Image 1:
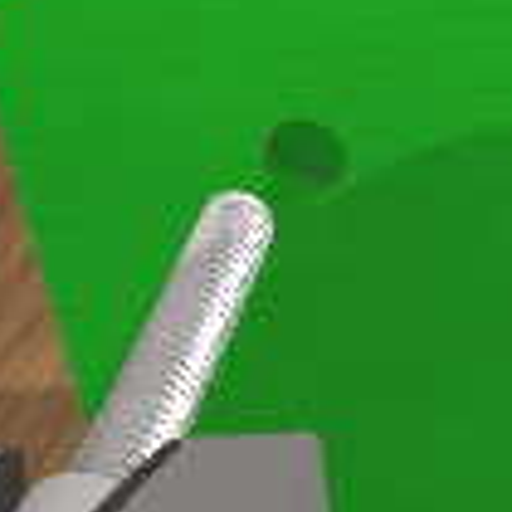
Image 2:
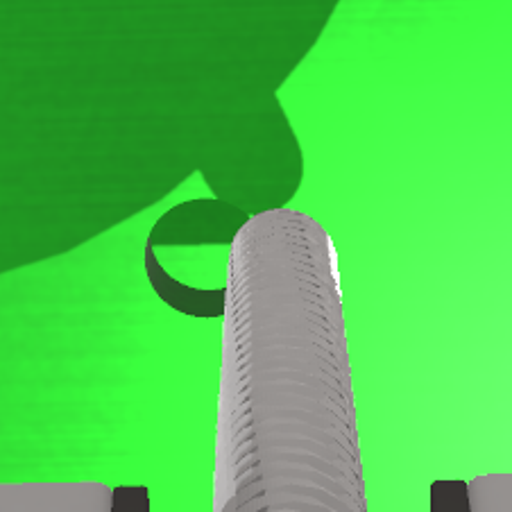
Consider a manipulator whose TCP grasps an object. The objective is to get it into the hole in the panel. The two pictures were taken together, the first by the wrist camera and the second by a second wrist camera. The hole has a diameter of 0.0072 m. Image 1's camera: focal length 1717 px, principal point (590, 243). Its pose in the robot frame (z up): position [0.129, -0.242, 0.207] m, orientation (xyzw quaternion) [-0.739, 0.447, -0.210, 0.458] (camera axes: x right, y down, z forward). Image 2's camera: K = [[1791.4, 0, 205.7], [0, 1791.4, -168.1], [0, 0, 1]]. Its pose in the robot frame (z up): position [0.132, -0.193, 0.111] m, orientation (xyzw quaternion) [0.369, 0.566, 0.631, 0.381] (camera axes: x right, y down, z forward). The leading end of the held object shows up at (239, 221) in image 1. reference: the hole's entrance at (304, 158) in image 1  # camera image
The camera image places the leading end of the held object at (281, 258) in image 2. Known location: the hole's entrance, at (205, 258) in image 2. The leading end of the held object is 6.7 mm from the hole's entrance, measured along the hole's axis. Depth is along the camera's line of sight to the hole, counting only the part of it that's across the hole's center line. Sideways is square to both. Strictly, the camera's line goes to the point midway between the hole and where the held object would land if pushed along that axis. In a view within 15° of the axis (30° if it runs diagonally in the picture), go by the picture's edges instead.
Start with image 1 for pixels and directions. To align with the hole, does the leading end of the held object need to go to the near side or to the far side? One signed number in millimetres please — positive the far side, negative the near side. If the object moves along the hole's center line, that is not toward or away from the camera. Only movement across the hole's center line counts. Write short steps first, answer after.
Image 1: tip at (239, 221), hole at (304, 158)
Image 2: tip at (281, 258), hole at (205, 258)
Let g be the gap along the axis, d the offset away from image 1's camera, and s the offset to the right in image 1
s ≈ -2.7 mm
In image 1 it looks 6.9 mm out along the axis: 0.5 g + 0.87 d + 0.02 s = 6.9
In image 2 it looks -0.4 mm out along the axis: 0.32 g - 0.86 d - 0.39 s = -0.4
Solving: g = 6.7 mm, d = 4.2 mm
Answer: -4.2

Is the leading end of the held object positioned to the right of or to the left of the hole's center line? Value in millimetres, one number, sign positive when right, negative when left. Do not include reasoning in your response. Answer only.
-2.7
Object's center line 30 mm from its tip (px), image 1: (135, 440)
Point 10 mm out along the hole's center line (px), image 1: (279, 215)
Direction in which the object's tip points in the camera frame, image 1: [0.06, -0.50, 0.86]
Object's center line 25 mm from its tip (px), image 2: (288, 457)
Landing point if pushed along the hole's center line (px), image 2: (280, 221)
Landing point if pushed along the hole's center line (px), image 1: (258, 183)
